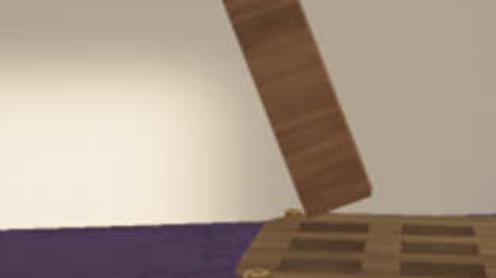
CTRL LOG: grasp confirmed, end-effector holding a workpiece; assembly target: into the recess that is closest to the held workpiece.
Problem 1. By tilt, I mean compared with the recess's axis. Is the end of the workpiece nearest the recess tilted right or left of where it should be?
right

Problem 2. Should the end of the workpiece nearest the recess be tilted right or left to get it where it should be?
left

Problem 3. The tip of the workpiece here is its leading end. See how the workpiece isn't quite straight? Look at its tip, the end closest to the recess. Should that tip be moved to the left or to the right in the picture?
Left

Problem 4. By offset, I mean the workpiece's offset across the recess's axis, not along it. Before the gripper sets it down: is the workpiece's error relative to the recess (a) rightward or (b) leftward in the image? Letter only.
a
